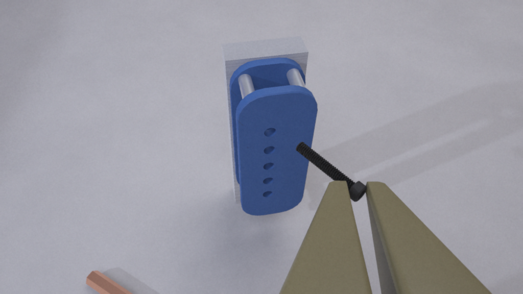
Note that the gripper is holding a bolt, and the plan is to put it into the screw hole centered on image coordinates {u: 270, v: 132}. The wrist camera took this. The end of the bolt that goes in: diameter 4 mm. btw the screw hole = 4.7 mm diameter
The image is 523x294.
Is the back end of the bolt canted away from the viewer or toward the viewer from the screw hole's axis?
away
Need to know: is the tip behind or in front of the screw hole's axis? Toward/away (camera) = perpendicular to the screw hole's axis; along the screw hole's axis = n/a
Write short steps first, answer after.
Tip at (299, 146), screw hole at (270, 132)
Gap along the axis ≈ 11.1 mm
Pushed straight in, it lands at (291, 123)
Its miss has a component of 1.7 px toward the viewer
Scale that way ≈ 1.83 px/mm
Offset = 1.7 / 1.83 = 0.9 mm
So: in front
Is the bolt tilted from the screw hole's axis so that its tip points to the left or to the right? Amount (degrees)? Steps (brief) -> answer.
Tip at (299, 146)
20 mm back along its center line: (344, 181)
If it were straight, that would be at (316, 193)
The difference has a component of 31.7 px to the right
At about 3.18 px/mm, that's 31.7 / 3.18 = 10.0 mm
Its back end leans asin(10.0 / 20) = 30° that way, so its tip points to the left
So: left, 30°
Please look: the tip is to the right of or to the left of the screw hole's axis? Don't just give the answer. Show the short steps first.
Tip at (299, 146), screw hole at (270, 132)
Gap along the axis ≈ 11.1 mm
Pushed straight in, it lands at (291, 123)
Its miss has a component of 22.9 px to the right
Scale that way ≈ 2.72 px/mm
Offset = 22.9 / 2.72 = 8.4 mm
So: right
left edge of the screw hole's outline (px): (264, 134)
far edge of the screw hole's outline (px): (271, 136)
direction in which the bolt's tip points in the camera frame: [-0.67, -0.57, 0.48]
